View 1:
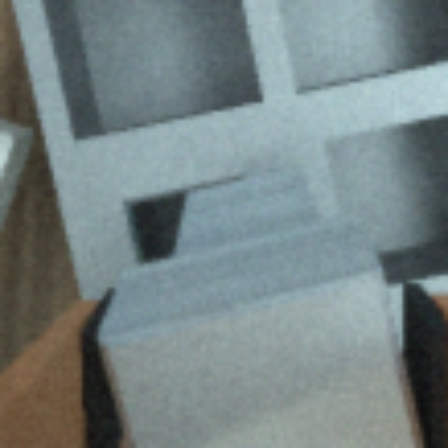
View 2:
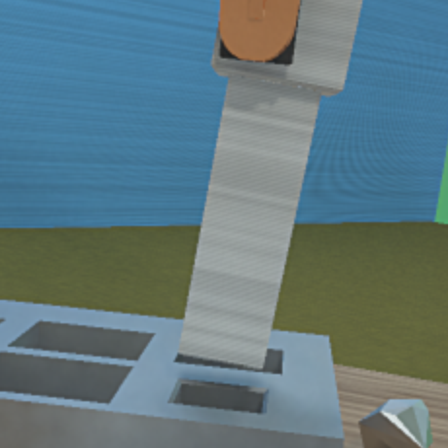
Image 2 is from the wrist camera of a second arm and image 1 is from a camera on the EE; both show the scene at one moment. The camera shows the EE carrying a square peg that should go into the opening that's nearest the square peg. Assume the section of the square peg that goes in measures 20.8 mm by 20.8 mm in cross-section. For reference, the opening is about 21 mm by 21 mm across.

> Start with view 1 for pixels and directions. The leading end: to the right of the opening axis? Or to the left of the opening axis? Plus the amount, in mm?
right, 11.6 mm
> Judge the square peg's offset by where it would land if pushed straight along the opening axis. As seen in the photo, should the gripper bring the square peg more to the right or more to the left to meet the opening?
It should bring it more to the left.
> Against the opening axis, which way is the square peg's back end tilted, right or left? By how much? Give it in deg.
right, 1 degree
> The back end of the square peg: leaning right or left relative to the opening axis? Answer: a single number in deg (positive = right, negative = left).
1
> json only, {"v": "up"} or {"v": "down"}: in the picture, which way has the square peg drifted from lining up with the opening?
{"v": "up"}
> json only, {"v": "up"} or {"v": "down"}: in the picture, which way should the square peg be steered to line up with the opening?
{"v": "down"}
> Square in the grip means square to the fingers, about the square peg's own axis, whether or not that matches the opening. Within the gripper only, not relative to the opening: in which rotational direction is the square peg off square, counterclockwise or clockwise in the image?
Counterclockwise
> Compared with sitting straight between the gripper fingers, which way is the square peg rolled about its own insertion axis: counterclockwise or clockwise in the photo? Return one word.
counterclockwise
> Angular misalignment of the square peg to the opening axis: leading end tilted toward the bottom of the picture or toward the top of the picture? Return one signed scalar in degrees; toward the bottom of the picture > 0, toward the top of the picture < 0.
-5
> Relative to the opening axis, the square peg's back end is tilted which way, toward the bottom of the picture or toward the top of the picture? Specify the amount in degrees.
down, 5 degrees
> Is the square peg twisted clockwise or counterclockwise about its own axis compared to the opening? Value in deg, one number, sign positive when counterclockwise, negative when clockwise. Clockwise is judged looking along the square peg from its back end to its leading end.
2
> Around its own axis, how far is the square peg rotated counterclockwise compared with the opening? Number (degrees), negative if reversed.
2
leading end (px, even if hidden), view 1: [258, 233]
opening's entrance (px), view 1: [197, 247]
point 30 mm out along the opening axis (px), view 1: [186, 275]
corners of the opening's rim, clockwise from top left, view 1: [129, 204], [240, 181], [264, 290], [154, 313]
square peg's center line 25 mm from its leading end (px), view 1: [261, 268]
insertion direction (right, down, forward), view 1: [-0.02, -0.09, 1.00]
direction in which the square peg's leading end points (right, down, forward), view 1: [-0.04, -0.18, 0.98]
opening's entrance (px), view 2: [220, 395]
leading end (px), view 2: [221, 353]
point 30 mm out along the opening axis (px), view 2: [233, 272]
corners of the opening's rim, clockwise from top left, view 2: [181, 379], [264, 389], [261, 412], [172, 402]
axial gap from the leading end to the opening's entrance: 7.6 mm
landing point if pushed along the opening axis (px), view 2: [218, 382]
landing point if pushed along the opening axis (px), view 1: [259, 227]
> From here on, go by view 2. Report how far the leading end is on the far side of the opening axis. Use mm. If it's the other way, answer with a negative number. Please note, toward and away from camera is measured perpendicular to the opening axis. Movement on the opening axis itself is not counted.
12.2
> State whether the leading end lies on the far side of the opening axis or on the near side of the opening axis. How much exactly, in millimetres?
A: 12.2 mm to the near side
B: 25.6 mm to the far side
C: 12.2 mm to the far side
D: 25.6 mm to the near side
C
